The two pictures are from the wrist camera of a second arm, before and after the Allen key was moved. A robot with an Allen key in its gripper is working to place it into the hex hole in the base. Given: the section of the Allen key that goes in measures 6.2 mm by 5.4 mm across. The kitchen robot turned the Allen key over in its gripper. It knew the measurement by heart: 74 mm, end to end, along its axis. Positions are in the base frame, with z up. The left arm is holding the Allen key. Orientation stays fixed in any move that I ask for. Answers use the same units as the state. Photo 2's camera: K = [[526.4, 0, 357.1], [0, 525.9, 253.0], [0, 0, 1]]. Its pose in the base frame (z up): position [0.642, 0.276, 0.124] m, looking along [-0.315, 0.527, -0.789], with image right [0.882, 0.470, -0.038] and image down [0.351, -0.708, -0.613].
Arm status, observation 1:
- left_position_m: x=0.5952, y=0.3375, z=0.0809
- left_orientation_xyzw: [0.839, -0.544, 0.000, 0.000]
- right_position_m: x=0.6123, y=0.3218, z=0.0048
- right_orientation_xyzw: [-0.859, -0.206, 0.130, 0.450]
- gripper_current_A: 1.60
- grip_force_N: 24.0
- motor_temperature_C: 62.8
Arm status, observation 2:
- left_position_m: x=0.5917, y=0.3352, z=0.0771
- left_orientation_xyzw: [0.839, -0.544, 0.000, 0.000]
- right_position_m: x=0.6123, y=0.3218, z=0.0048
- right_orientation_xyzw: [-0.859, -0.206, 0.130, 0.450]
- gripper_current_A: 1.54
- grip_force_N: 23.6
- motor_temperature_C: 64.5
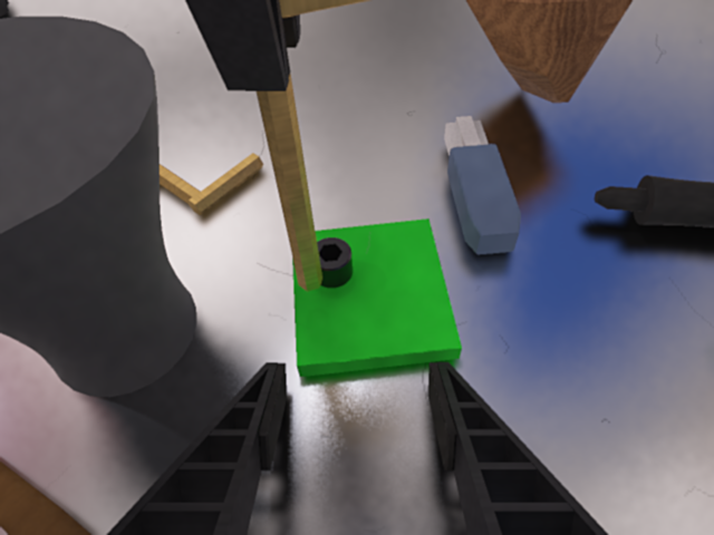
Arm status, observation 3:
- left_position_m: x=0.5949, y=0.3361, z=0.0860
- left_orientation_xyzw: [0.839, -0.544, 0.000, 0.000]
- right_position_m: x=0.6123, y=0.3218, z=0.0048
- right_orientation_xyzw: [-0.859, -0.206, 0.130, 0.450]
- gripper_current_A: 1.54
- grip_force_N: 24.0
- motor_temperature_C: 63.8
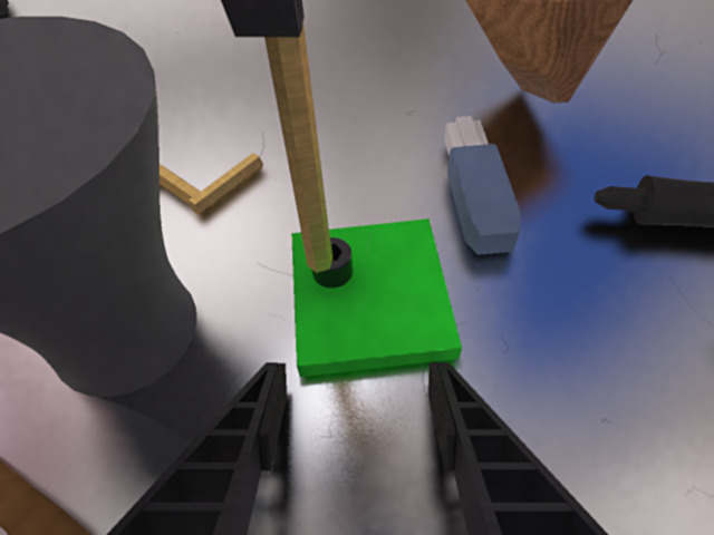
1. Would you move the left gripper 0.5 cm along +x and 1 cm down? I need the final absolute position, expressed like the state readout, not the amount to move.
x=0.5999, y=0.3361, z=0.0760
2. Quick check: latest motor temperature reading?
63.8 C
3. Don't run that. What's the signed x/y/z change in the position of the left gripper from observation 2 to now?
x=0.0032, y=0.0009, z=0.0089
